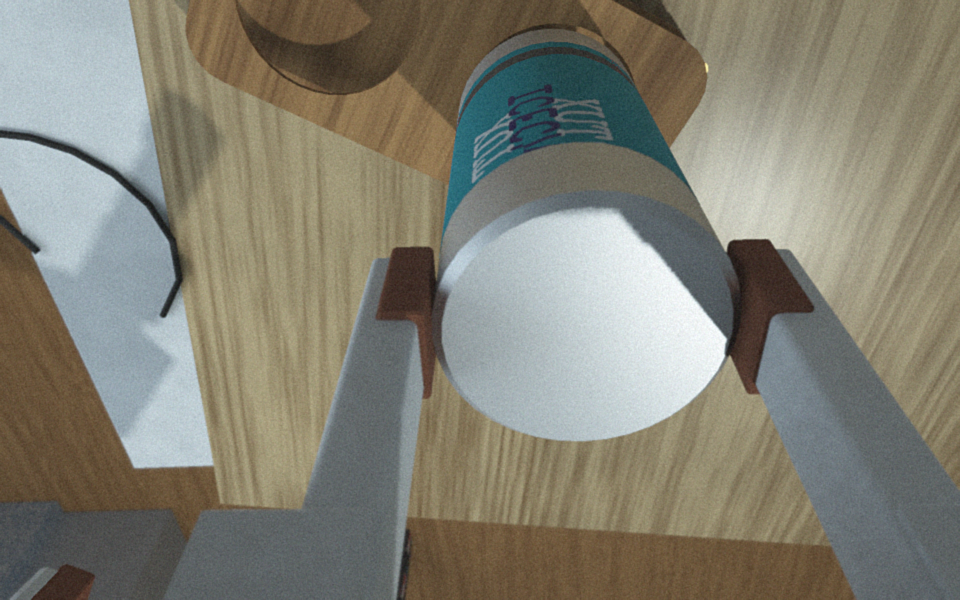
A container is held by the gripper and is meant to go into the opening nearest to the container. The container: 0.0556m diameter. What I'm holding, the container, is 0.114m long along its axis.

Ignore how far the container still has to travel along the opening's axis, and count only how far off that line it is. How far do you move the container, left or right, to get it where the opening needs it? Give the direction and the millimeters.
1.4 mm right

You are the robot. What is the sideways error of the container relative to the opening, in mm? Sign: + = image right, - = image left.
-1.4 mm

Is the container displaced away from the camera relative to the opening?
No
